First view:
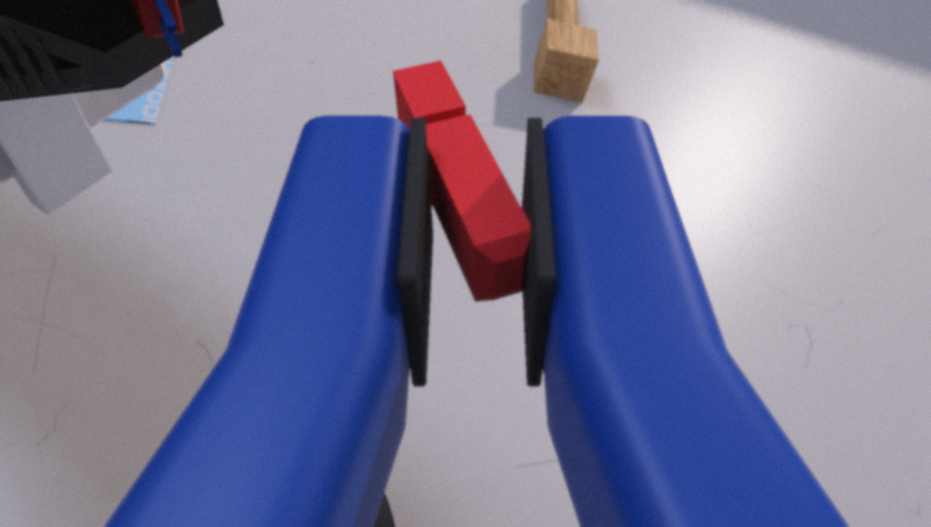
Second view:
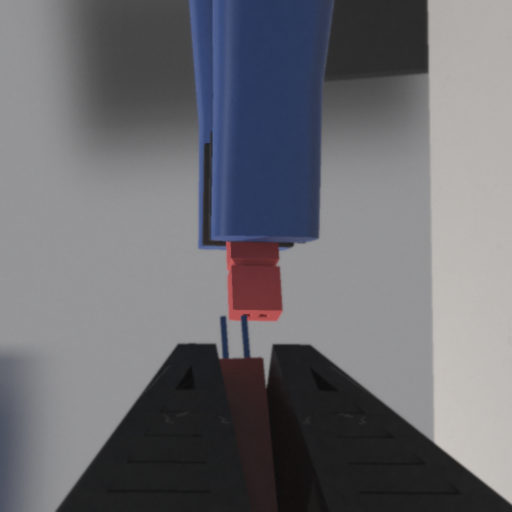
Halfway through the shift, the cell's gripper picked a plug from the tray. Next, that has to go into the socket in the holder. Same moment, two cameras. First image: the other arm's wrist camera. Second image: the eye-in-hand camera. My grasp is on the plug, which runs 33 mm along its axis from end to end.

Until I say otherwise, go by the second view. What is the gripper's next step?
Tilt the plug's tail end 8° away from the camera, pivoting on its tip. Turn it 6° clockwise, as seen from its tail end. Move the plug 2.9 mm right and 21.5 mm away from the camera. Then push it straight in.

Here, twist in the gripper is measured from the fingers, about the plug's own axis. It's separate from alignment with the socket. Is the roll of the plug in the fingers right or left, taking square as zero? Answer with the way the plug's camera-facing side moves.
left
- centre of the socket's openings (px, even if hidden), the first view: [419, 96]
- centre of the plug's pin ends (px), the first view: [175, 41]
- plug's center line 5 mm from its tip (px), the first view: [162, 14]
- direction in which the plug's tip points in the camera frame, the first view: [0.47, 0.68, -0.56]
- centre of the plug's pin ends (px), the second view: [233, 317]
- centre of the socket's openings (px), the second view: [255, 315]
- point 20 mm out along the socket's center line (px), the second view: [261, 450]
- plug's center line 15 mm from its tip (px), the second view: [242, 435]
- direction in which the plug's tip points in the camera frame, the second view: [0.00, -0.85, 0.52]
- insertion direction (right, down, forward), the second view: [0.02, -0.92, 0.40]
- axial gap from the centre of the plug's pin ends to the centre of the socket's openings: 7.5 mm
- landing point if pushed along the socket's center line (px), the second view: [231, 260]
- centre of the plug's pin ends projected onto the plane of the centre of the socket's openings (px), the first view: [184, 90]

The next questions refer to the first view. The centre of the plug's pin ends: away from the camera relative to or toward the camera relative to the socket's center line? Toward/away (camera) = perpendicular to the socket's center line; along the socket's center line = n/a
toward
